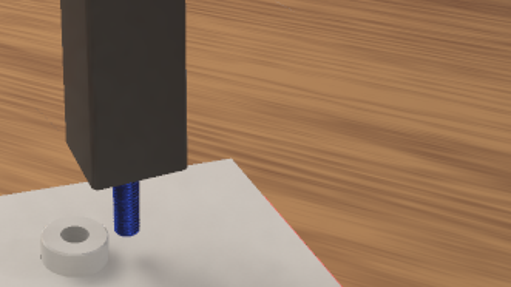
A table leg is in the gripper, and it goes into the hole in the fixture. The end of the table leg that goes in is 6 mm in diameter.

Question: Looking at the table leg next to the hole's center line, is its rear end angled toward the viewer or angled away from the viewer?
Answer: Toward
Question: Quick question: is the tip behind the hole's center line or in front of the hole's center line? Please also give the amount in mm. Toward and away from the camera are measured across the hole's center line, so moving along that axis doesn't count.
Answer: 2.0 mm behind
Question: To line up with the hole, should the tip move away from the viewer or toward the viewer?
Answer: Toward
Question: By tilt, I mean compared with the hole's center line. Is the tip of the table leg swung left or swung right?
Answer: It's swung right.
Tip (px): (127, 229)
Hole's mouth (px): (74, 234)
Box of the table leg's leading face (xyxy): [114, 221, 140, 237]
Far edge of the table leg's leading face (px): (126, 221)
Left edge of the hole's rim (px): (60, 234)
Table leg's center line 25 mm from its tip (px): (124, 133)
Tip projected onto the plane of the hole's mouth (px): (127, 230)
